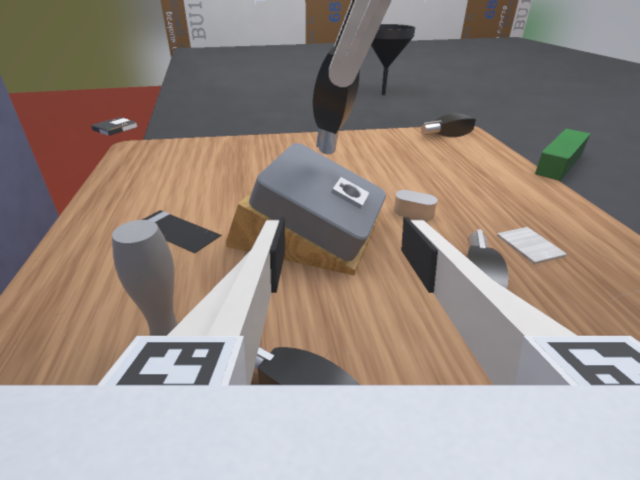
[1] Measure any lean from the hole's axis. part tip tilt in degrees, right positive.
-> 12
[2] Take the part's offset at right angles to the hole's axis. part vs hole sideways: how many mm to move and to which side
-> 24 mm, right
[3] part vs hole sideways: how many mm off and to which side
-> 24 mm, left
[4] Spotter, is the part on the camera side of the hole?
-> No
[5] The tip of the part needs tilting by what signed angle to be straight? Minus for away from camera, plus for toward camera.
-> +13°
